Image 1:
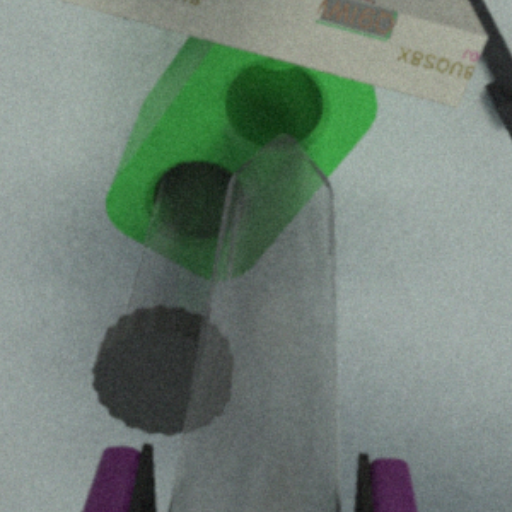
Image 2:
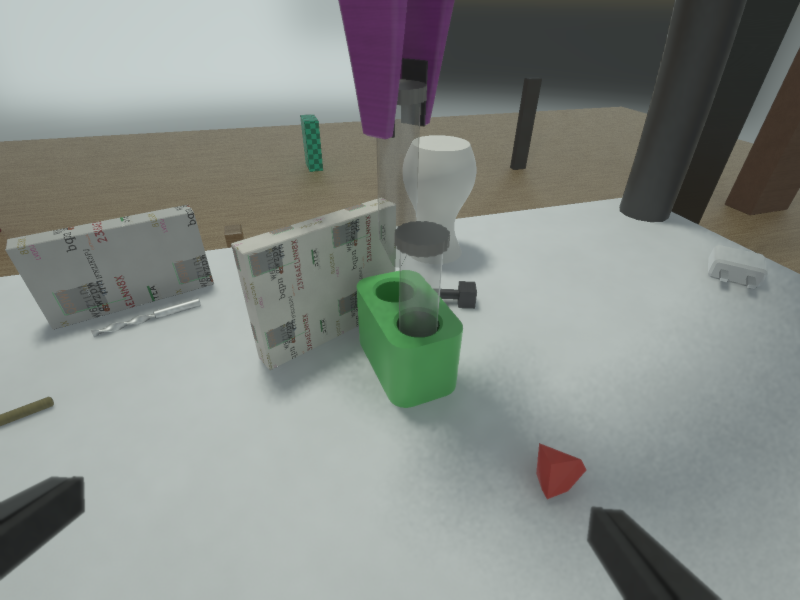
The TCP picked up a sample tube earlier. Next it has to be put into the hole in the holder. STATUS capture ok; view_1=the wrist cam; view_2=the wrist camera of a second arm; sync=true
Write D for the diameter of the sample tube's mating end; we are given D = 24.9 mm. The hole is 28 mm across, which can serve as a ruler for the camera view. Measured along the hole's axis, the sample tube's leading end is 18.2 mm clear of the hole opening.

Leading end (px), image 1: (284, 144)
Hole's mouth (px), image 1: (273, 109)
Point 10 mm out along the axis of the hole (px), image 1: (272, 128)
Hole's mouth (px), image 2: (394, 289)
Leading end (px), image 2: (397, 265)
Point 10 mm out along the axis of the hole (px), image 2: (394, 277)
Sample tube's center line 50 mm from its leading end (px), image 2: (397, 196)
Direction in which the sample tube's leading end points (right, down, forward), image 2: [-0.01, 0.80, 0.60]
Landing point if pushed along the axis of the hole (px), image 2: (397, 287)
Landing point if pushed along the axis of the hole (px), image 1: (286, 108)
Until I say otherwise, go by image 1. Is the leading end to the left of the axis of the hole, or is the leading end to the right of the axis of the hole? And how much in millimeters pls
Right, 3.4 mm
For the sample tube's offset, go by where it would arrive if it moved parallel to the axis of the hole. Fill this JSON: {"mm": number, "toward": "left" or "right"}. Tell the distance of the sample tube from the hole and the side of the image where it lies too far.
{"mm": 3.4, "toward": "right"}
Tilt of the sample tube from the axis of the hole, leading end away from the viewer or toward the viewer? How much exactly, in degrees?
Toward, 1°
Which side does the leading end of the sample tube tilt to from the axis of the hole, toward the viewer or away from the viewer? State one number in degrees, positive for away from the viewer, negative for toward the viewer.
-1
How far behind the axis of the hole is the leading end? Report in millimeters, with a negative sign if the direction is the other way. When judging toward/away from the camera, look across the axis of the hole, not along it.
-0.6
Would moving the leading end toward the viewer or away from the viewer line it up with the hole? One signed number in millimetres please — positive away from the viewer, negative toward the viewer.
0.6
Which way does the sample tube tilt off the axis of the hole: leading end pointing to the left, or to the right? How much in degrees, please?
Right, 1°
